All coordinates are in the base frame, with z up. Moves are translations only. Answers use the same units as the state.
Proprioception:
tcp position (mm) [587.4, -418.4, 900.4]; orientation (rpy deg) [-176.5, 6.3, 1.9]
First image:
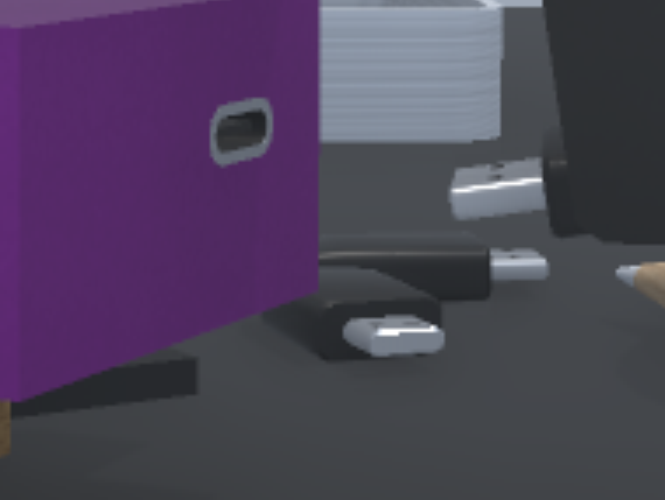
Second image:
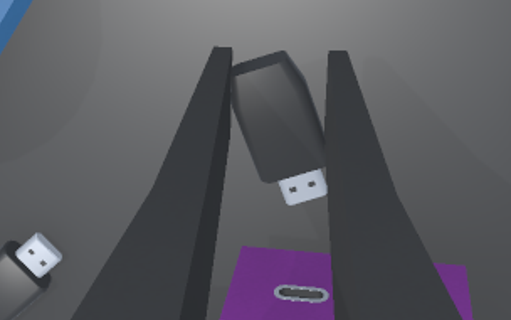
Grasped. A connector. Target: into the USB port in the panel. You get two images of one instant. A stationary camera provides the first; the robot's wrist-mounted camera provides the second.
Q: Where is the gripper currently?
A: [587.4, -418.4, 900.4]
